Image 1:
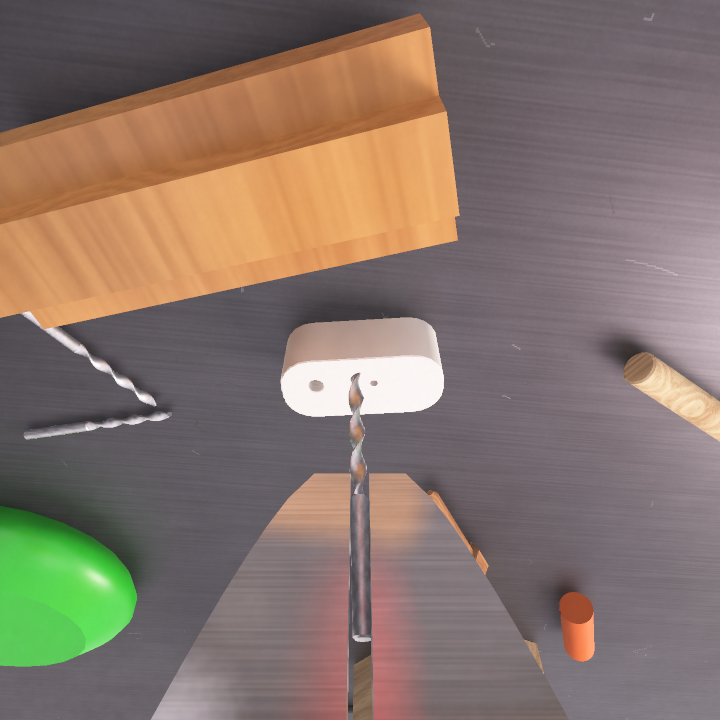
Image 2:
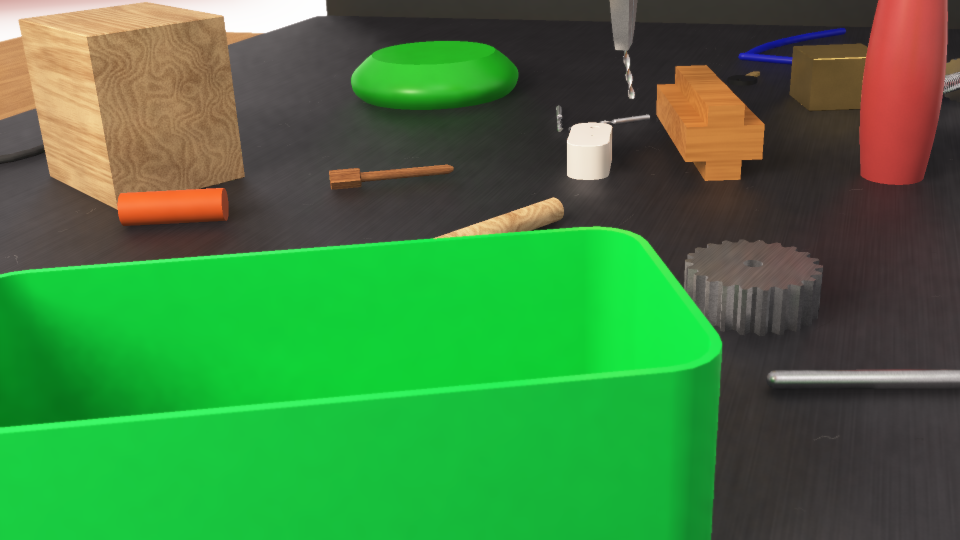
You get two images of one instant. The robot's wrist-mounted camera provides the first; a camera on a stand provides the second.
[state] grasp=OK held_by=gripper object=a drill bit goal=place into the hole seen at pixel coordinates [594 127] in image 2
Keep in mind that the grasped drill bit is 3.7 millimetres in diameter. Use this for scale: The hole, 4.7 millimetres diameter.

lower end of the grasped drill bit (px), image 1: (355, 376)
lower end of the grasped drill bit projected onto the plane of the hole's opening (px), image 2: (631, 134)
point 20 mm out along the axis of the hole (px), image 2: (595, 92)
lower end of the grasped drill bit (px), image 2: (631, 98)
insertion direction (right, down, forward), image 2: [0.04, 0.92, 0.38]

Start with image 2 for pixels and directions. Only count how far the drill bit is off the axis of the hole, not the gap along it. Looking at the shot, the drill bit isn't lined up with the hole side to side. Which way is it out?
Right
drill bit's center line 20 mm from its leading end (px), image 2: (626, 61)
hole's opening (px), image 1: (315, 386)

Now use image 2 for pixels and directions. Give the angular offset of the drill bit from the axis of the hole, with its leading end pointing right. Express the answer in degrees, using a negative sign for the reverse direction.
9

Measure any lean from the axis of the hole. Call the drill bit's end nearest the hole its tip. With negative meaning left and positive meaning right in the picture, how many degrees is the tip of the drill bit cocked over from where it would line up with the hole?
9°
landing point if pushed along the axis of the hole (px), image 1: (355, 327)

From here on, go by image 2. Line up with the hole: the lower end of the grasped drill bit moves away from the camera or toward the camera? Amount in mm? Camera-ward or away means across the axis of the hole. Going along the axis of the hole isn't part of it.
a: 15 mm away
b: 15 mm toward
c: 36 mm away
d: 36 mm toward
a

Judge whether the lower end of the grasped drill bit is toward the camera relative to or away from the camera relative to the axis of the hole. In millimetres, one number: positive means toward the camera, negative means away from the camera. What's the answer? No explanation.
15
